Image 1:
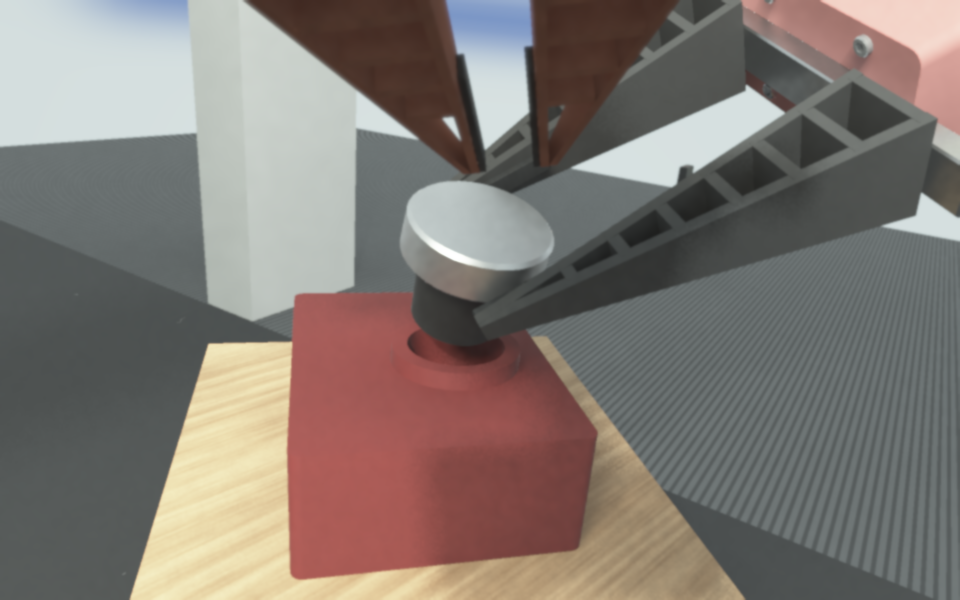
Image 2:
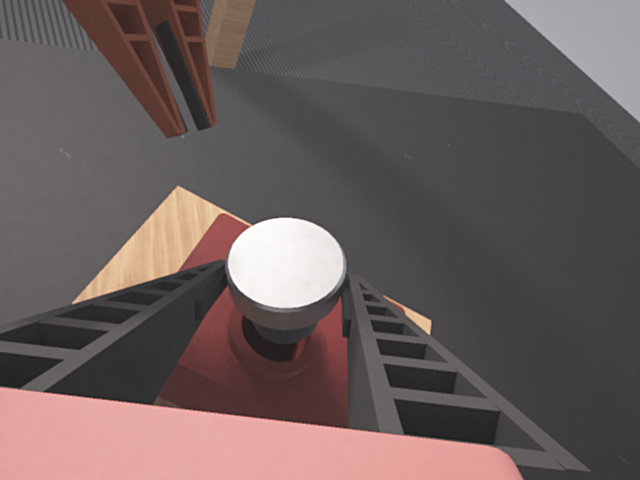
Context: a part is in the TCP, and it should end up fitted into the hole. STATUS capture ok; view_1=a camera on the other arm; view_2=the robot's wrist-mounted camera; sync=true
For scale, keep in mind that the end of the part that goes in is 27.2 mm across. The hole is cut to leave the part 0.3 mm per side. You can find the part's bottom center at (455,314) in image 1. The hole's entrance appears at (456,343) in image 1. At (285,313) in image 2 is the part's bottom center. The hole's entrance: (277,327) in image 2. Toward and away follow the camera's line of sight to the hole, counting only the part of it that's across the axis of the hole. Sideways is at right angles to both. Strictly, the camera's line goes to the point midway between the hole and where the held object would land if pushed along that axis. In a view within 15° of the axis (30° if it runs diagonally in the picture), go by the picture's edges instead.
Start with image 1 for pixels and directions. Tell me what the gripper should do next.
Tilt the part's back end 9 degrees to the left and 18 degrees away from the viewer, pivoting on its bottom. Move the part 0.9 mm to the right. Then push it straight in.
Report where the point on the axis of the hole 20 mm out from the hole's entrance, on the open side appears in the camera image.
(461,277)
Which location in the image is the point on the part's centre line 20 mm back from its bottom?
(471,257)
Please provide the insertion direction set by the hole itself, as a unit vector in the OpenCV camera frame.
[-0.09, 0.93, 0.36]
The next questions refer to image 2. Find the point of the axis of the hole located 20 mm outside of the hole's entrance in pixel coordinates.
(296,300)
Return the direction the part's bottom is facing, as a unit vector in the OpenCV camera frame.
[-0.07, 0.66, 0.75]
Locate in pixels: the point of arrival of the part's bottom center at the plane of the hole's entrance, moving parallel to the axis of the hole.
(277,325)
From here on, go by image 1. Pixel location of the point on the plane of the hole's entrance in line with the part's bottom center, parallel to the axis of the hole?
(453,344)
